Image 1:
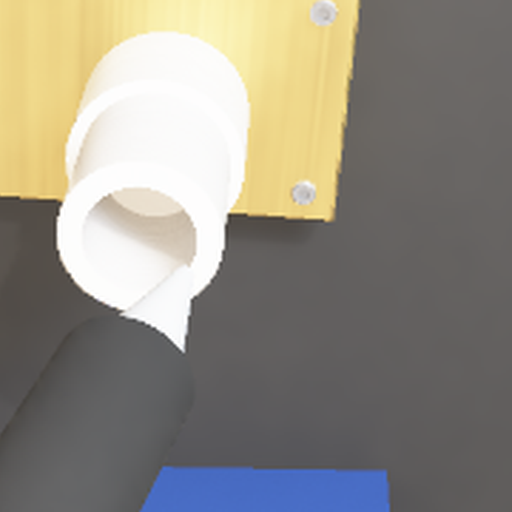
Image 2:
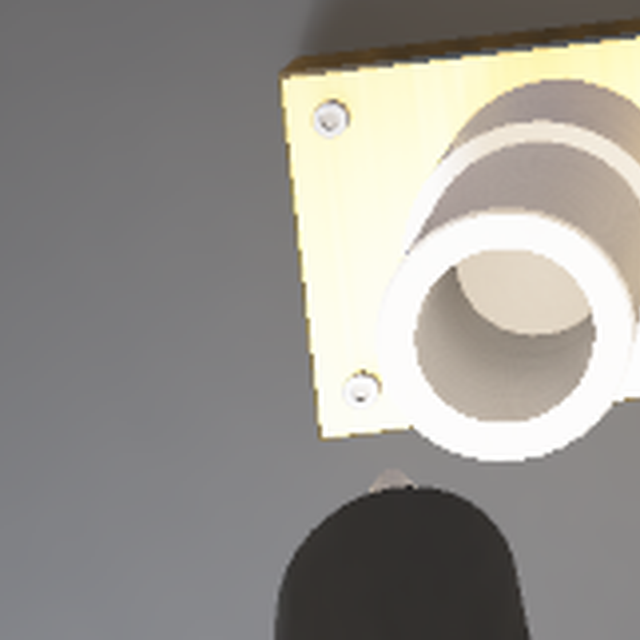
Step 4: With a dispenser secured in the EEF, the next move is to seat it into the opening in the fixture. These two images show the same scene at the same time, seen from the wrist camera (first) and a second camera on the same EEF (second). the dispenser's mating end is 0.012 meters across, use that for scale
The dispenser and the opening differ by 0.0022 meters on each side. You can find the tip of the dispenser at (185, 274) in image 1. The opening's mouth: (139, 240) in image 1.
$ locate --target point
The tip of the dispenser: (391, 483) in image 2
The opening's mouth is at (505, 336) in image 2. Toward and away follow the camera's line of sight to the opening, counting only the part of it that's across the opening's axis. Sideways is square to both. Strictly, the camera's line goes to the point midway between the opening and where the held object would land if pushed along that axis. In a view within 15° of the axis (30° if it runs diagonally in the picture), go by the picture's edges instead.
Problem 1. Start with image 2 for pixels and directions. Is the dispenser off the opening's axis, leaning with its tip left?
Yes

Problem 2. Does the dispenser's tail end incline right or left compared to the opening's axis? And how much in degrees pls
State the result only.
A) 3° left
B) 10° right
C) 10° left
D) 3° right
B

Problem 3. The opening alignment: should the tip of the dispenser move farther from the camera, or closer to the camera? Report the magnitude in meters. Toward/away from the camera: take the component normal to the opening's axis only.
Closer, 0.0081 m

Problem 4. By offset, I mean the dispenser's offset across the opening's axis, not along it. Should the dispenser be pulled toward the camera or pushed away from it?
pulled

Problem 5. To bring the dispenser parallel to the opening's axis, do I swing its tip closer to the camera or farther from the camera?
Closer

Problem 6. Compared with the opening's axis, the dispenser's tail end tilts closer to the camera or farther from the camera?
Closer
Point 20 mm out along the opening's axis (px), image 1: (124, 312)
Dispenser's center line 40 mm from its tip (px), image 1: (82, 453)
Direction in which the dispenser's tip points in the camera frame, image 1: [0.31, -0.55, 0.77]
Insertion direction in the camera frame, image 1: [0.10, -0.56, 0.82]
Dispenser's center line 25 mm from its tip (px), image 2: (398, 603)
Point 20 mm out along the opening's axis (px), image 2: (472, 419)
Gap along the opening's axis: 0.0181 m
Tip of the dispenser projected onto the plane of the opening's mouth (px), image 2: (428, 401)
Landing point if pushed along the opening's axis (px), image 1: (194, 211)

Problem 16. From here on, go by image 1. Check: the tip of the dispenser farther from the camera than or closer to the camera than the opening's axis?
Closer

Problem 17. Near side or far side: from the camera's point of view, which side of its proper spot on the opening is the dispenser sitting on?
Near side
